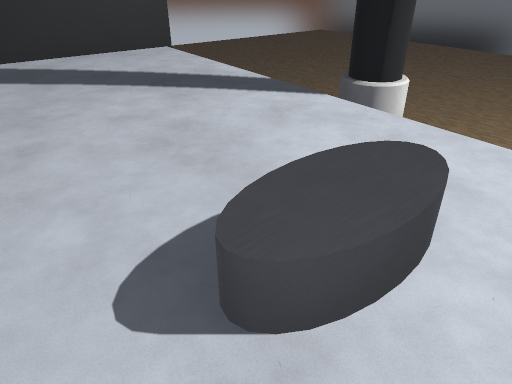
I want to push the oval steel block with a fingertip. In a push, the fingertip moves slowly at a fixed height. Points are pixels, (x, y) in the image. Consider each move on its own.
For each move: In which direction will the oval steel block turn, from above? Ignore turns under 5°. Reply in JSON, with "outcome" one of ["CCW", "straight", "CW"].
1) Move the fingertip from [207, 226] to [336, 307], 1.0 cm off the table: {"outcome": "CCW"}
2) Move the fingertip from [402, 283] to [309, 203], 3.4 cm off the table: {"outcome": "CW"}
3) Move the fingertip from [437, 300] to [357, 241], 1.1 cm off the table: {"outcome": "straight"}
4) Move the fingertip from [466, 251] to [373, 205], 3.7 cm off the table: {"outcome": "straight"}
